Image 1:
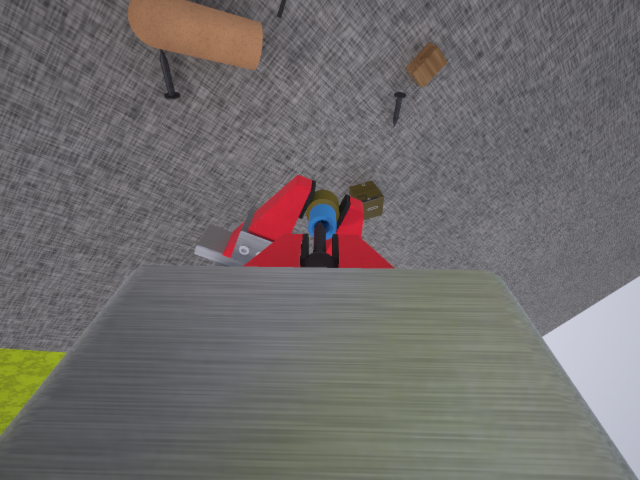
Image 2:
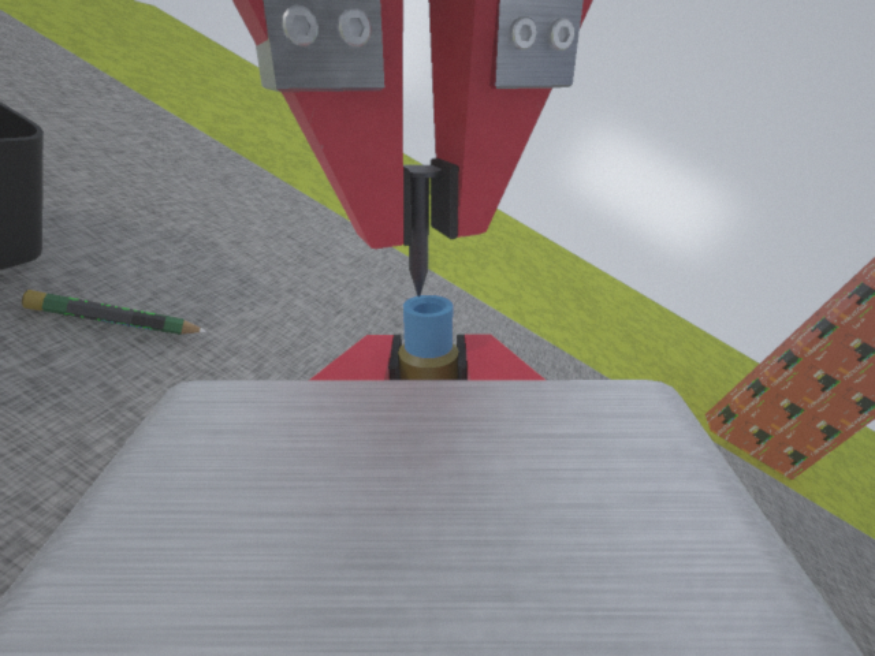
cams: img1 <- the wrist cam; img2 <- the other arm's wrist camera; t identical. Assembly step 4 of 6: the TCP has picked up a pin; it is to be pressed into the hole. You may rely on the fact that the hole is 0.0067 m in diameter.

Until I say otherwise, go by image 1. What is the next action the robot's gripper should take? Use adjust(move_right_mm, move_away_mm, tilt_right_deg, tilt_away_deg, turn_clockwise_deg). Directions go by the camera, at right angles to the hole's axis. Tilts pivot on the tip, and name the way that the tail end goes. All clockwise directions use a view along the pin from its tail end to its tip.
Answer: adjust(1.0, 3.5, -1, 0, 0)
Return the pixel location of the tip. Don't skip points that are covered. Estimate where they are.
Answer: (320,222)
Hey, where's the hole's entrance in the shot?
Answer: (322,228)
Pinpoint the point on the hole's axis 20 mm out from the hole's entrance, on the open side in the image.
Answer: (321,256)
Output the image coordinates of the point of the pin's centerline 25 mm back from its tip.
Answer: (319,258)
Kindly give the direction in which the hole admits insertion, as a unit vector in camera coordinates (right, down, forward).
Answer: [0.02, -0.53, 0.84]
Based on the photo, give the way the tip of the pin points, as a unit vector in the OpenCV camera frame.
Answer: [0.01, -0.54, 0.84]
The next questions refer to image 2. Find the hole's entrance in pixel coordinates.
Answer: (428,305)
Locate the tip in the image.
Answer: (418,296)
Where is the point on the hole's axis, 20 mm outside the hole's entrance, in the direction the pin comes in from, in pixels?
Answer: (426,220)
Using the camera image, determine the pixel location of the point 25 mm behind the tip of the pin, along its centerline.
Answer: (418,188)
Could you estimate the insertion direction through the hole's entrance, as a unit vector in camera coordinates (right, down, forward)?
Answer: [0.00, 0.88, 0.48]
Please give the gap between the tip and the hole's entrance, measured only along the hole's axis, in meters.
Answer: 0.0010 m
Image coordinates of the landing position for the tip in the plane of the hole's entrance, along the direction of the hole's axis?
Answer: (418,300)
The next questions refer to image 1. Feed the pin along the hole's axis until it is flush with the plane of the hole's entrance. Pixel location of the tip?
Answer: (320,220)
